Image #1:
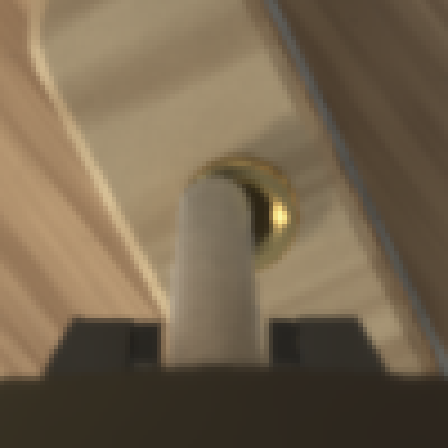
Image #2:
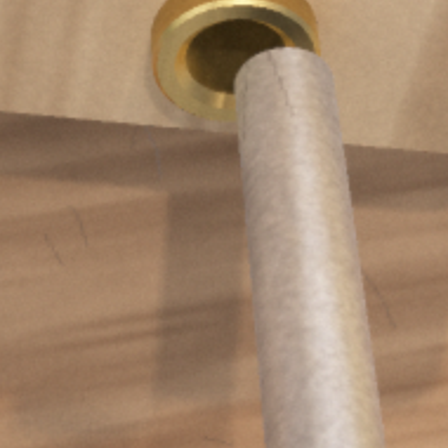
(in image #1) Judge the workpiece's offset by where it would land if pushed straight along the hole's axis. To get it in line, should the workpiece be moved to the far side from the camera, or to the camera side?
To the far side from the camera, 2.4 mm.
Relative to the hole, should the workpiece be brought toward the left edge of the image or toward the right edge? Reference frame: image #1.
It should be brought toward the right edge.
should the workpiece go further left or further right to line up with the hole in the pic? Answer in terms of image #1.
further right
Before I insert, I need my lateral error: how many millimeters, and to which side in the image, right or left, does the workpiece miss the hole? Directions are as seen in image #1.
3.0 mm, left
